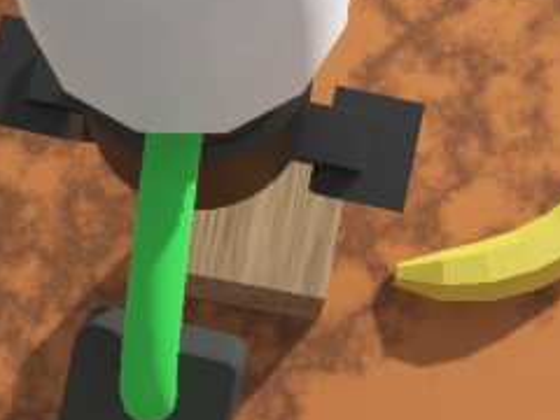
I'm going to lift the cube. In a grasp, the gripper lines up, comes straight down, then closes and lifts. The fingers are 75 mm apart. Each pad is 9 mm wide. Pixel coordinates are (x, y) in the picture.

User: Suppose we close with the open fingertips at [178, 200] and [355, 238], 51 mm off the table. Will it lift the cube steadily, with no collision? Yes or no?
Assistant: Yes
